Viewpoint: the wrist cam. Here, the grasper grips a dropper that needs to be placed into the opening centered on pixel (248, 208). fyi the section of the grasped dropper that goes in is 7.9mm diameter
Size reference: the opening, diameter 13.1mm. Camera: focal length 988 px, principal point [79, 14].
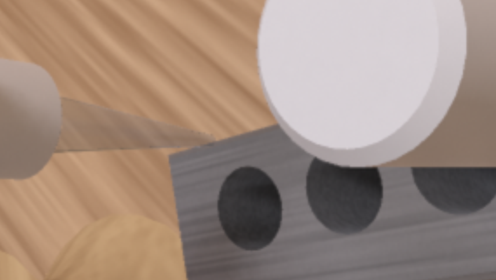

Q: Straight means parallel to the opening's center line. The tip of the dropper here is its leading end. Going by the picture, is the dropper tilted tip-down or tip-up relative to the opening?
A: tip-down
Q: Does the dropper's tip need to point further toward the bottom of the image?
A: No
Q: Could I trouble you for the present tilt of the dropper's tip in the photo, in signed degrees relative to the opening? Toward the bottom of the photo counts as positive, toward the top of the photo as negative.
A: +3°
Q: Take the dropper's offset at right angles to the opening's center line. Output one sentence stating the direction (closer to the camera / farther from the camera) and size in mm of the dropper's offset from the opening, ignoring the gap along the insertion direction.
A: The dropper is 6 mm closer to the camera.
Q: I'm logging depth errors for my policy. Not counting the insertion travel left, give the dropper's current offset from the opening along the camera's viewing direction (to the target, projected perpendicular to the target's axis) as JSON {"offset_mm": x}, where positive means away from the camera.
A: {"offset_mm": -6}
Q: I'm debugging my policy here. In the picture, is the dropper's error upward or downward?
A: Upward
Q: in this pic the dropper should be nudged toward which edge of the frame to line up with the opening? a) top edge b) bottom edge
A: b
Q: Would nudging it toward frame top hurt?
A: Yes
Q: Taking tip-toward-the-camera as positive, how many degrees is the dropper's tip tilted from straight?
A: -4 degrees
